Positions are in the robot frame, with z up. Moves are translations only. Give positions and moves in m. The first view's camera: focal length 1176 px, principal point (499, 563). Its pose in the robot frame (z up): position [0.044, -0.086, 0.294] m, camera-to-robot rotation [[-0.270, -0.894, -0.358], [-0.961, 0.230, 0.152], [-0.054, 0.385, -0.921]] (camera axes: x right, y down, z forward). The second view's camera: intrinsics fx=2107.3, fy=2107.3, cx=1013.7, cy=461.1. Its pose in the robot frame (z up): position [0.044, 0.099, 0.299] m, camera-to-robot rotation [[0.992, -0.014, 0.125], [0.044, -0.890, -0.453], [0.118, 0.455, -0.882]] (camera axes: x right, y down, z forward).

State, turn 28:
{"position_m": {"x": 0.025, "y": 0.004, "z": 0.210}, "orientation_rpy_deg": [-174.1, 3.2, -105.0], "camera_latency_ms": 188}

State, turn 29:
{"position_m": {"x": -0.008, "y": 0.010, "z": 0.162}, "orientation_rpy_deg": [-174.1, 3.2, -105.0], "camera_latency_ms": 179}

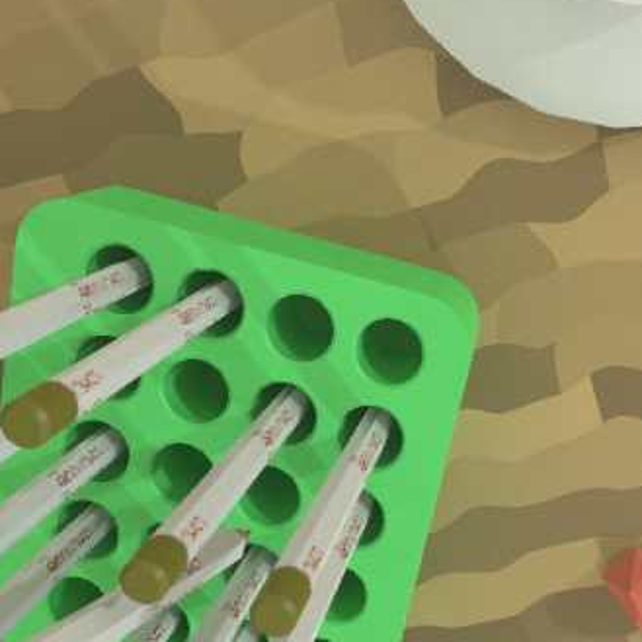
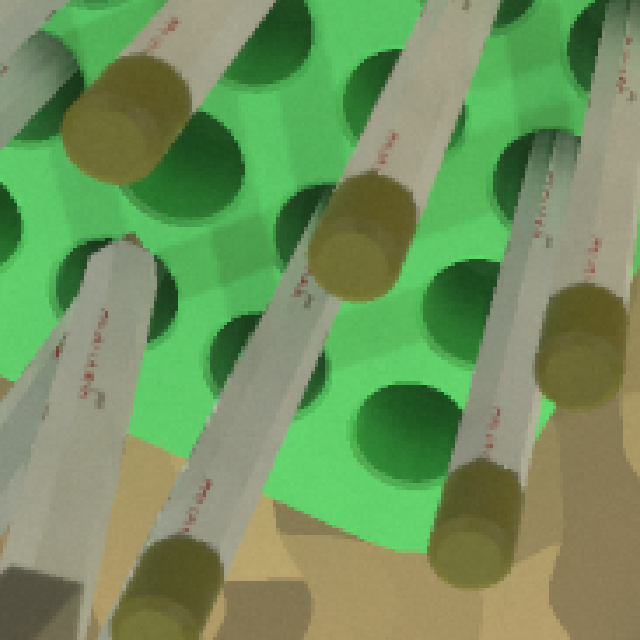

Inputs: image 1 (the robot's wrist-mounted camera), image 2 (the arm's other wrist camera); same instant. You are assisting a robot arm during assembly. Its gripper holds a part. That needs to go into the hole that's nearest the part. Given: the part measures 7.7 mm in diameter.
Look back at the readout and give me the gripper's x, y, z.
{"x": -0.008, "y": 0.010, "z": 0.162}
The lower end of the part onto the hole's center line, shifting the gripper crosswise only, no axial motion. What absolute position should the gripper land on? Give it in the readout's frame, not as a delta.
{"x": -0.007, "y": 0.011, "z": 0.162}
